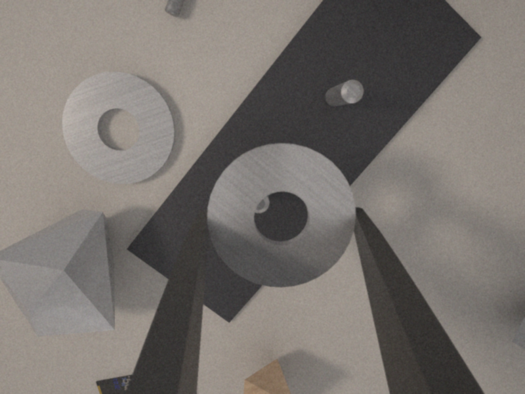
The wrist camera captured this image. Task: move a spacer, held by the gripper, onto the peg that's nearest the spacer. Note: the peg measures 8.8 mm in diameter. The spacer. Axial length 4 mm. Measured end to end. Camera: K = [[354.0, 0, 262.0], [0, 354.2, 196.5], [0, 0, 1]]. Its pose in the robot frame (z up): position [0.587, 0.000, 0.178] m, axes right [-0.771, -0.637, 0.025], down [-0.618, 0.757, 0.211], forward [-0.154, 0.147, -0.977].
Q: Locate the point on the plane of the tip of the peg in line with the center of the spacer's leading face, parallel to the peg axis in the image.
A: (277, 205)
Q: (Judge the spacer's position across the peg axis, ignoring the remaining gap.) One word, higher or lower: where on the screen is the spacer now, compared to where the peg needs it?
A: lower
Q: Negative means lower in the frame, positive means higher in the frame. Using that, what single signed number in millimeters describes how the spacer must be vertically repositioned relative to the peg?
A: +1 mm
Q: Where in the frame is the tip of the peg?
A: (258, 203)
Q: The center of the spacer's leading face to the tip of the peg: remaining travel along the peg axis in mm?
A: Unclear when looking along the axis: roughly 7 to 23 mm. A side view would settle it.
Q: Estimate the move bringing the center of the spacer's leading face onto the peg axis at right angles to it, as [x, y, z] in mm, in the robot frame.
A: [6.6, 4.4, 0.0]
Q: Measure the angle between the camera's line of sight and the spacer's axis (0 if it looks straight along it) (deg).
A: 16°
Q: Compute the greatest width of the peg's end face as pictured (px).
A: 13 px
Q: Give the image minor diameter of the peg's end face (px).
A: 12 px
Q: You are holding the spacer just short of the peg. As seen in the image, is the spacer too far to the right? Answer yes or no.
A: Yes
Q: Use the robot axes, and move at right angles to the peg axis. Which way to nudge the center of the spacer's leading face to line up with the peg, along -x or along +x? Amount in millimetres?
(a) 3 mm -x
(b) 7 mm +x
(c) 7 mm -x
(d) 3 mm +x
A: b
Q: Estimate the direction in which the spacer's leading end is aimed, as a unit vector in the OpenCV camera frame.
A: [-0.03, -0.21, 0.98]
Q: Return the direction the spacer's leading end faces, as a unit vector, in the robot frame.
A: [0.00, 0.00, -1.00]
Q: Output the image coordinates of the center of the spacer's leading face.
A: (280, 215)
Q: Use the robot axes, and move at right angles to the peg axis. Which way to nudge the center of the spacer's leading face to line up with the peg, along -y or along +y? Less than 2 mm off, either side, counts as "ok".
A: +y
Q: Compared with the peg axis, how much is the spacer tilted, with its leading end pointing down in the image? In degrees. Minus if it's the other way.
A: 0
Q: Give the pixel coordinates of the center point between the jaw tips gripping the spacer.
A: (280, 212)
